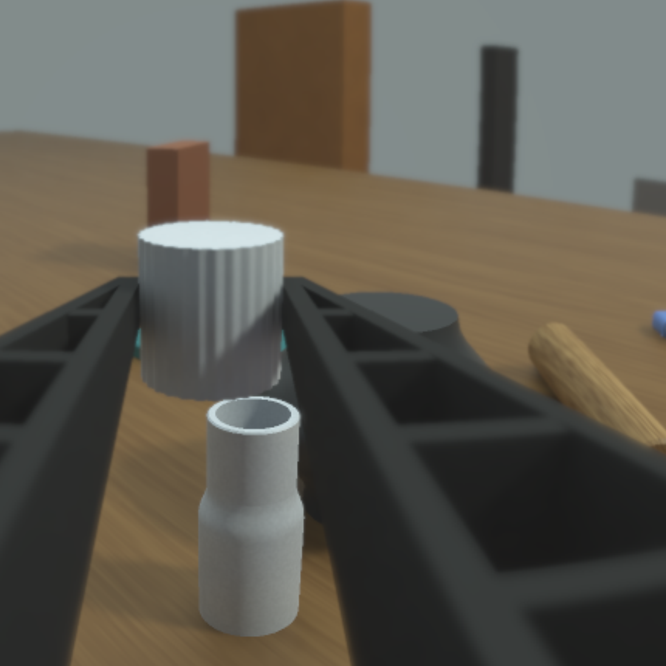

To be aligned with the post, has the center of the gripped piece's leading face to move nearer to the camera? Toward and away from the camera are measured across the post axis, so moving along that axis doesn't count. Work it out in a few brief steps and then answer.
Lower end at (210, 374), post at (253, 413)
Gap along the axis ≈ 13.6 mm
Pushed straight on, it lands at (210, 456)
Its miss has a component of 43.2 px nearer to the camera
Scale that way ≈ 2.6 px/mm
Offset = 43.2 / 2.6 = 16.6 mm
Answer: no

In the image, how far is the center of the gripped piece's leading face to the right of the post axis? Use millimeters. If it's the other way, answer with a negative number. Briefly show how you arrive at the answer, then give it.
Lower end at (210, 374), post at (253, 413)
Gap along the axis ≈ 13.6 mm
Pushed straight on, it lands at (210, 456)
Its miss has a component of 41.9 px to the left
Scale that way ≈ 6.13 px/mm
Offset = 41.9 / 6.13 = 6.8 mm
Answer: -6.8
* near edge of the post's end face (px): (254, 433)
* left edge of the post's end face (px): (206, 412)
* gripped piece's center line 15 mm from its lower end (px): (210, 276)
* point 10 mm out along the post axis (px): (254, 359)
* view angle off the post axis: 66°
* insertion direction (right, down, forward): [0.00, 0.99, 0.17]
